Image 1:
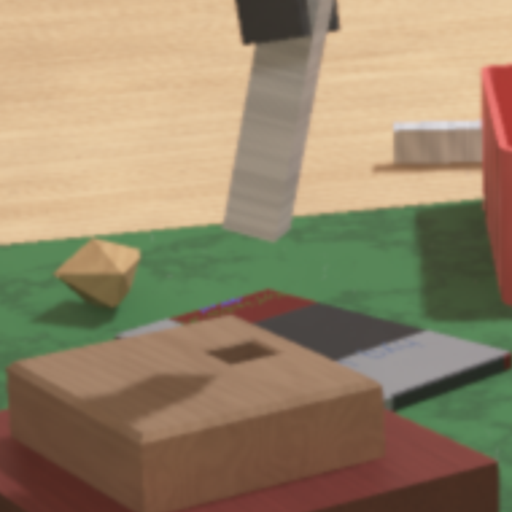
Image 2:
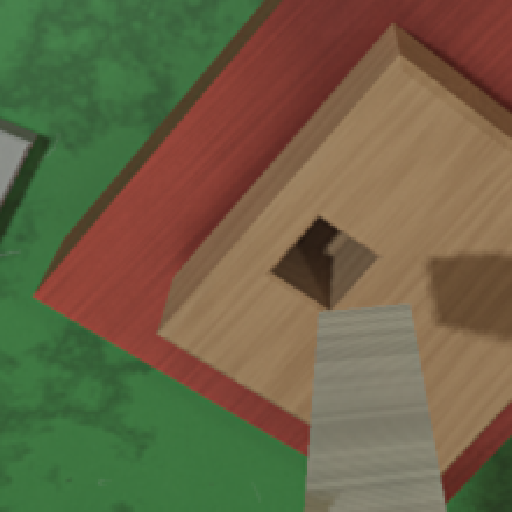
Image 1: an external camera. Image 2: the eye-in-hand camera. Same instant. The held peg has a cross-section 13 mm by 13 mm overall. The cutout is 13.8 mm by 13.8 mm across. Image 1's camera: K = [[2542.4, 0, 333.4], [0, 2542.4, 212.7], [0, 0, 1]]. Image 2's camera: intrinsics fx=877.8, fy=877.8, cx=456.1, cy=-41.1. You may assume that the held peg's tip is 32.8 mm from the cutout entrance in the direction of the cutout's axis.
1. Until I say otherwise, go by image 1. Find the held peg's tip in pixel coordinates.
(256, 228)
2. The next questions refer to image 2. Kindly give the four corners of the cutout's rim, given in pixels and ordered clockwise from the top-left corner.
(319, 218), (379, 259), (330, 313), (270, 274)
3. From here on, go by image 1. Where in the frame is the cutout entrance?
(241, 351)
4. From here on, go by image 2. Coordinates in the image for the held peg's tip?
(366, 352)
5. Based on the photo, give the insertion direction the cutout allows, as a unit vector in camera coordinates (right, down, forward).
[-0.14, -0.25, 0.96]
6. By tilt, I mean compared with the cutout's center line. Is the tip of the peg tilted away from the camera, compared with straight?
Yes
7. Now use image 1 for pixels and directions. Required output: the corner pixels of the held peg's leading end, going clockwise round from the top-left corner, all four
(222, 228), (238, 214), (290, 228), (274, 242)
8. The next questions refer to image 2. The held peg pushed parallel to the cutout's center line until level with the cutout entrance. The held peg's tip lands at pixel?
(359, 228)
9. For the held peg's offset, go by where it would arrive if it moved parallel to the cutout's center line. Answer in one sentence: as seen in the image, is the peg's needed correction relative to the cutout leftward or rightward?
Its needed correction is leftward.
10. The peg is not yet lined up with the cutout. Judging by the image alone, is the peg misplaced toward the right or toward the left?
Toward the right
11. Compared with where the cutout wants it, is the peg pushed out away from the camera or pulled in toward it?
Pulled in
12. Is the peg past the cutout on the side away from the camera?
No
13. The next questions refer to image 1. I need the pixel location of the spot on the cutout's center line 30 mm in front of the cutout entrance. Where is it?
(236, 231)
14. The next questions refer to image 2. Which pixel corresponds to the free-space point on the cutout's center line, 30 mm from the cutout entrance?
(323, 385)
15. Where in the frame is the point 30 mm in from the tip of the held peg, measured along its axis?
(373, 481)
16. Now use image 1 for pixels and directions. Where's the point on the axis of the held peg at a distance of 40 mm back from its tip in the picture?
(286, 65)
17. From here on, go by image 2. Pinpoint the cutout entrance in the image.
(325, 266)
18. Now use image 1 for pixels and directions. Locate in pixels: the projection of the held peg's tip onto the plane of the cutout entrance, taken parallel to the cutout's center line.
(262, 361)
